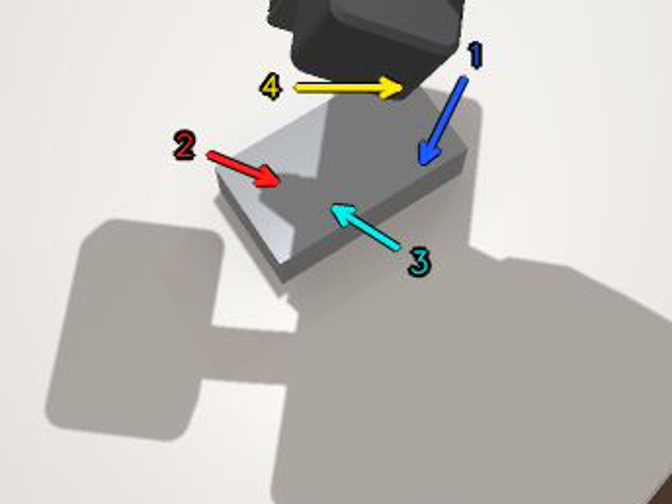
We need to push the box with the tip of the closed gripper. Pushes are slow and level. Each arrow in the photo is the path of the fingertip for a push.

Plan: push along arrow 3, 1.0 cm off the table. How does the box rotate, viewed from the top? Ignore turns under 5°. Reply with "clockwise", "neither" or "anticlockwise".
clockwise
